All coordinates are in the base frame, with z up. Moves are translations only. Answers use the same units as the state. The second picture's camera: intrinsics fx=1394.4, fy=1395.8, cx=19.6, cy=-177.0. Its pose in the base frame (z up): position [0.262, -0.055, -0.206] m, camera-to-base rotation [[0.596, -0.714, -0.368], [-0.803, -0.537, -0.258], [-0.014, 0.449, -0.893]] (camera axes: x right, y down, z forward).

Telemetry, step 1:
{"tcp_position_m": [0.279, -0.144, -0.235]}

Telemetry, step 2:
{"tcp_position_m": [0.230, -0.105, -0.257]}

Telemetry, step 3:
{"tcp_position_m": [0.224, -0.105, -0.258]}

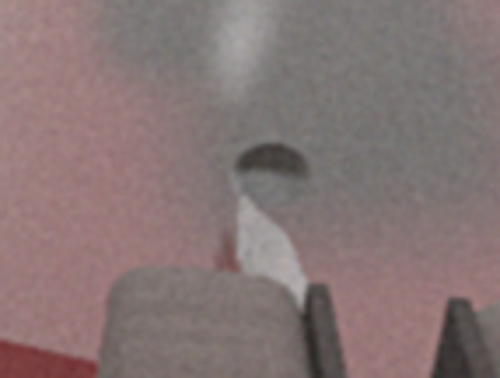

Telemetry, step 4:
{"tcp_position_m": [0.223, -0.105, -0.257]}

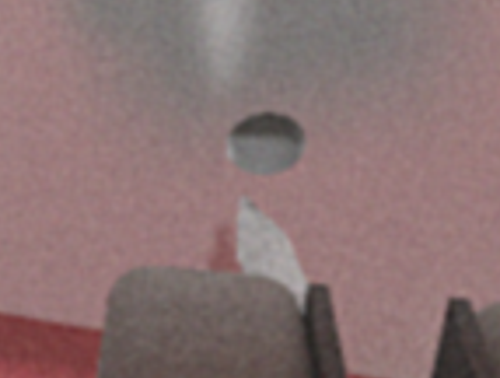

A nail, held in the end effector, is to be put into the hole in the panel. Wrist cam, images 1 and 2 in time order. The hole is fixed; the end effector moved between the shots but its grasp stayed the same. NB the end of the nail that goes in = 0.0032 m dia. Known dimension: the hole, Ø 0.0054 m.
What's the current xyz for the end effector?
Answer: [0.223, -0.105, -0.257]
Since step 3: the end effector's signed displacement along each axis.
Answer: [-0.001, 0.000, 0.001]
